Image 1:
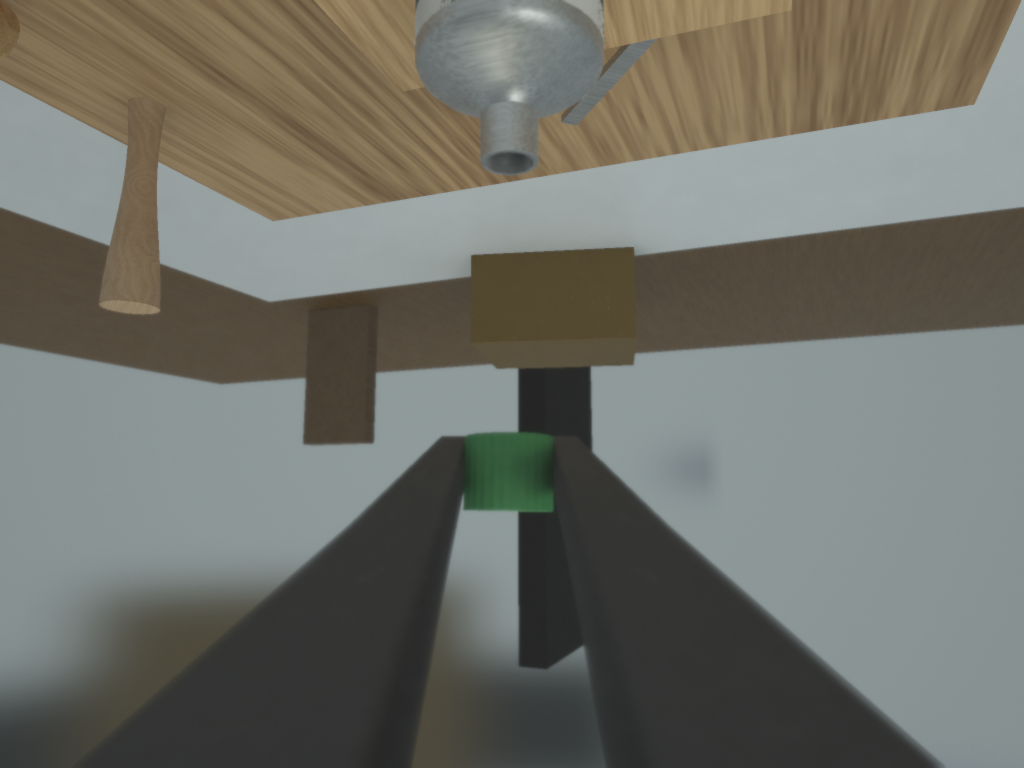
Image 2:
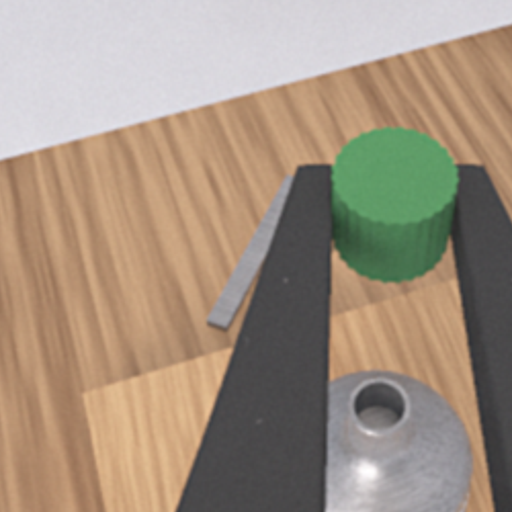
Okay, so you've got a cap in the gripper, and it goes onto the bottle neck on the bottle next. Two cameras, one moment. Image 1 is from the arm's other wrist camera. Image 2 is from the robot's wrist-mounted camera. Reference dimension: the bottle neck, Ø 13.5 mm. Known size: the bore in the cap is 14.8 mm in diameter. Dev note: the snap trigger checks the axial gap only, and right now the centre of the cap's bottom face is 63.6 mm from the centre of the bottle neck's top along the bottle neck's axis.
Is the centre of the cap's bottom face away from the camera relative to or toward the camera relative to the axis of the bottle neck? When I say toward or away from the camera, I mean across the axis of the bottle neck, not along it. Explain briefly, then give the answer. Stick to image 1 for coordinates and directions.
Image 1: leading end at (509, 437), bottle neck at (509, 163)
Image 2: leading end at (390, 234), bottle neck at (379, 405)
Let g be the gap along the axis, d the offset away from image 1's camera, and s the offset to the right in image 1
s ≈ -0.1 mm
In image 1 it looks 56.0 mm out along the axis: 0.9 g + 0.43 d = 56.0
In image 2 it looks 26.8 mm out along the axis: 0.47 g + 0.88 d - 0.06 s = 26.8
Solving: g = 64.0 mm, d = -3.7 mm
=> Toward
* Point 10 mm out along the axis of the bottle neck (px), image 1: (509, 204)
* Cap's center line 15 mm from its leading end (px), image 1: (508, 508)
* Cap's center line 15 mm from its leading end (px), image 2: (394, 175)
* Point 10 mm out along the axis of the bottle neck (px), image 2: (380, 382)
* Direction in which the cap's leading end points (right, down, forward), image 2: [-0.01, 0.64, 0.77]
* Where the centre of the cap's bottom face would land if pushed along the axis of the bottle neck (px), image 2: (380, 419)
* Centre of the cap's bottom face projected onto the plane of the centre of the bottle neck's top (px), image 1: (509, 156)
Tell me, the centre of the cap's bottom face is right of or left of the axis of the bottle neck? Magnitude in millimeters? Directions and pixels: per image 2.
Right, 0.3 mm
